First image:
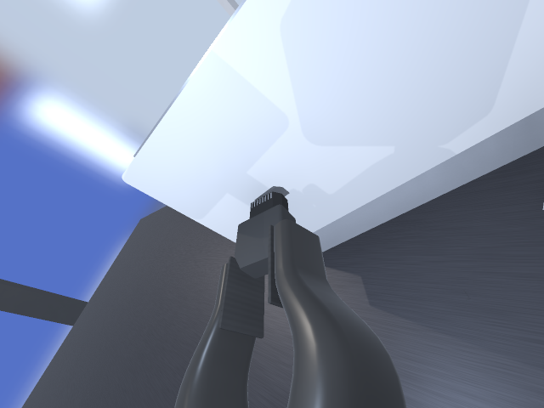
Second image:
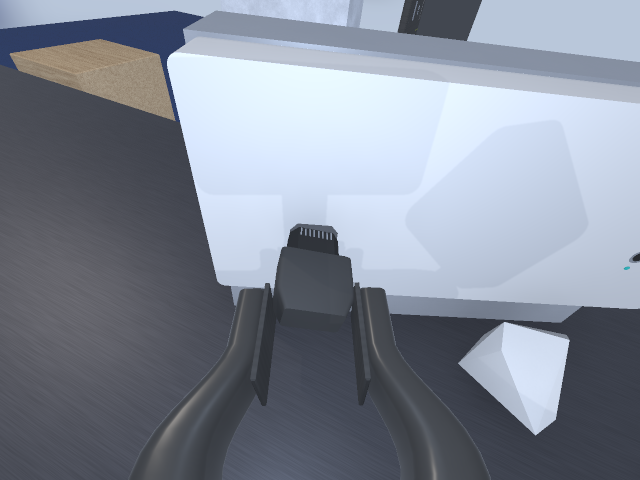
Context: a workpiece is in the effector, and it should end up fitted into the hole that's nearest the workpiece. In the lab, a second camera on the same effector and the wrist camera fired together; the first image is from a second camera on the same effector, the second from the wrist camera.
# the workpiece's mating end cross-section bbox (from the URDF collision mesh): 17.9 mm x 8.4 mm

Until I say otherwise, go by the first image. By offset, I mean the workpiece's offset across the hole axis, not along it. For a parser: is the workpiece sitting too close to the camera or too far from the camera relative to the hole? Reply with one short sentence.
It is too close to the camera.
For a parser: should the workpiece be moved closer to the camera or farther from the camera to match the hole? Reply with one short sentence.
It should be moved farther from the camera.
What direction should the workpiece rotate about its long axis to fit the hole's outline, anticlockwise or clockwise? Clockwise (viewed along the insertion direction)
anticlockwise
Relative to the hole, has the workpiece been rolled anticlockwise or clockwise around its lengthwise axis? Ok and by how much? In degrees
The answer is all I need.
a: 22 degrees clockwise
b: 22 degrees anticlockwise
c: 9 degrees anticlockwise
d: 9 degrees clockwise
d
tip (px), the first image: (266, 202)
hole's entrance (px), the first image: (269, 197)
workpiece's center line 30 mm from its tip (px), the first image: (265, 257)
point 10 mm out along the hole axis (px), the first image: (269, 212)
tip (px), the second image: (313, 237)
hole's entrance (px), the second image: (313, 233)
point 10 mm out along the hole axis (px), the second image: (313, 252)
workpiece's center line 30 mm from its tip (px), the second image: (312, 309)
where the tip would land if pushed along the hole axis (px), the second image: (313, 229)
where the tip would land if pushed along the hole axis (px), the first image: (267, 196)
